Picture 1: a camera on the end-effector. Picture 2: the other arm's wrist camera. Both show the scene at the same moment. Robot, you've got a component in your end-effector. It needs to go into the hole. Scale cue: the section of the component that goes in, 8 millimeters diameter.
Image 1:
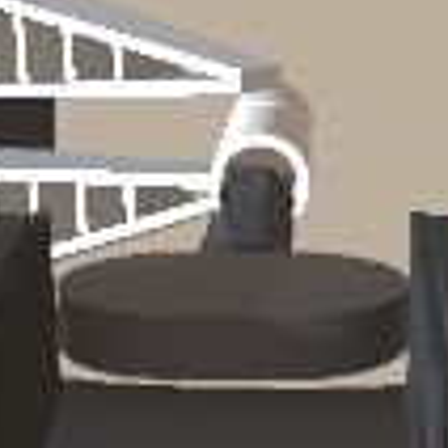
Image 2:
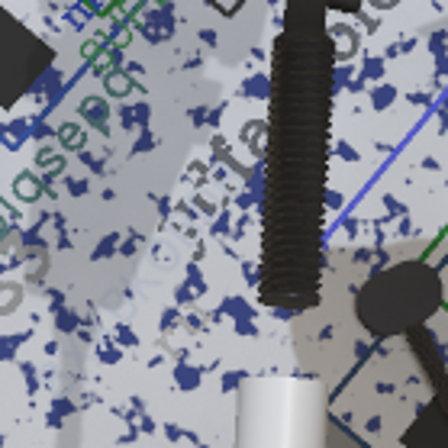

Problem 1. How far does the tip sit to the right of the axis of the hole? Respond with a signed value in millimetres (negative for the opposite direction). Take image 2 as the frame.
0

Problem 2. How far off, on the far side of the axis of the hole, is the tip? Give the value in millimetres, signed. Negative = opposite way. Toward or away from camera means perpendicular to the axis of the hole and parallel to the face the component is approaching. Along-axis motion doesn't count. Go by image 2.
0
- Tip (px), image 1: (256, 201)
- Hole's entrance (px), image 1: (259, 183)
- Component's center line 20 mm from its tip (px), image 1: (246, 248)
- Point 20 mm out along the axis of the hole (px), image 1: (250, 224)
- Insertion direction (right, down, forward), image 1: [0.03, -0.17, 0.98]
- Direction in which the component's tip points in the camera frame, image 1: [0.03, -0.17, 0.98]
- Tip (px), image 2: (288, 303)
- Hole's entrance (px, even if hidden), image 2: (283, 382)
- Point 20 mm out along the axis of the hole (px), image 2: (293, 215)
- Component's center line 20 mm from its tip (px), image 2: (298, 136)
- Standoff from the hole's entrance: 10 mm
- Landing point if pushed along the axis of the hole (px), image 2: (283, 383)
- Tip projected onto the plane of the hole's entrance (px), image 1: (260, 183)
